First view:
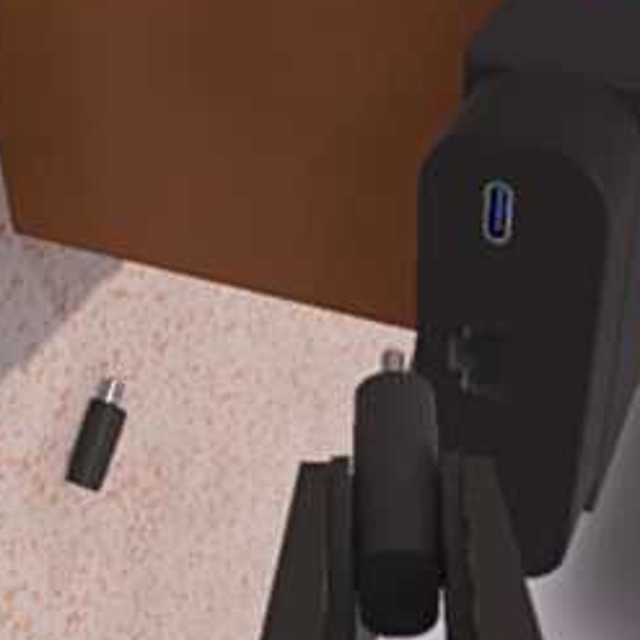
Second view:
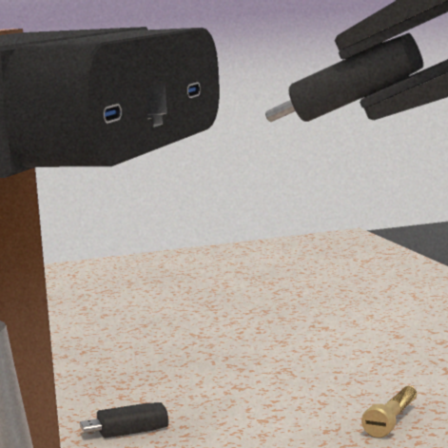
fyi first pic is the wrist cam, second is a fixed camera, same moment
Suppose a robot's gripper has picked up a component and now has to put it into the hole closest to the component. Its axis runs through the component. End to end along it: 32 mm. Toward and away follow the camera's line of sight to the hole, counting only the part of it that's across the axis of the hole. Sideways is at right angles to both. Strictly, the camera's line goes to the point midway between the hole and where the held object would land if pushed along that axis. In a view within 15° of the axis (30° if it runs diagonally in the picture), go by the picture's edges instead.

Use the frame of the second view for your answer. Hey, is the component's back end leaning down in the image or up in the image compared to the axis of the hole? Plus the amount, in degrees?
22° up
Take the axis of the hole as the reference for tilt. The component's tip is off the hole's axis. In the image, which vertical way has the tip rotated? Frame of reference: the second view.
Down
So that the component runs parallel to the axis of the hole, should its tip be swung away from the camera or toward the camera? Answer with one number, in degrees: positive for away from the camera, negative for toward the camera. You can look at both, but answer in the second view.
-4
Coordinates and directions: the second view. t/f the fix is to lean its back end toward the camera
false
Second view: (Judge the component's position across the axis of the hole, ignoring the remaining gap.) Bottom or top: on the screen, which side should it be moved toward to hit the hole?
top
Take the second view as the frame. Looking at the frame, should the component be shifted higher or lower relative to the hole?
Higher
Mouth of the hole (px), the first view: (497, 212)
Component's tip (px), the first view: (393, 376)
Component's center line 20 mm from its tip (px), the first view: (396, 506)
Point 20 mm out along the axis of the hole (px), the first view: (448, 299)
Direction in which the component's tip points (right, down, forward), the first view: [-0.03, -0.58, 0.82]
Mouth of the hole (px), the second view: (112, 113)
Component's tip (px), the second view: (272, 114)
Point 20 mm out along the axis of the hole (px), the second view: (200, 111)
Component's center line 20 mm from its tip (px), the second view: (359, 75)
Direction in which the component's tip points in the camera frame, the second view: [-0.84, 0.33, 0.42]
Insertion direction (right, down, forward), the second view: [-0.94, -0.02, 0.33]
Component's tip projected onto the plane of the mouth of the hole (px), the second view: (112, 118)
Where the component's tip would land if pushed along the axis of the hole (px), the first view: (490, 209)
